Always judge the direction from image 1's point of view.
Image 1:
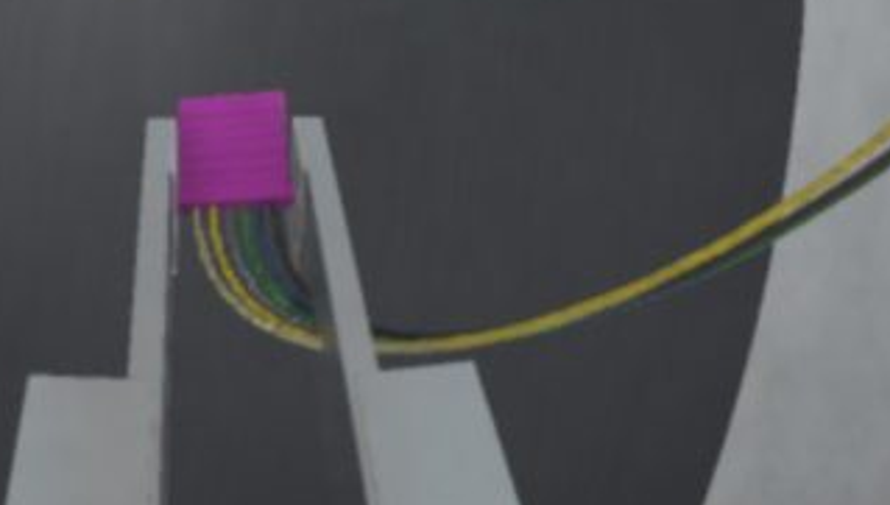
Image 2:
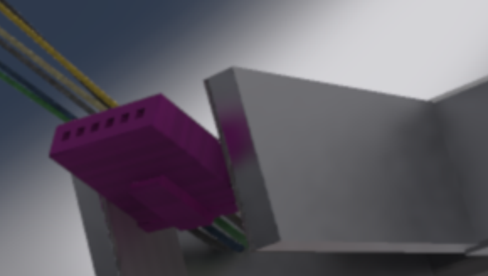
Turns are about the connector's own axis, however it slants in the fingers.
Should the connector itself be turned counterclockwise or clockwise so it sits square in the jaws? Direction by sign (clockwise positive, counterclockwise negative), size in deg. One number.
+9
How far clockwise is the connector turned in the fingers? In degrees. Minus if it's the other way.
-9
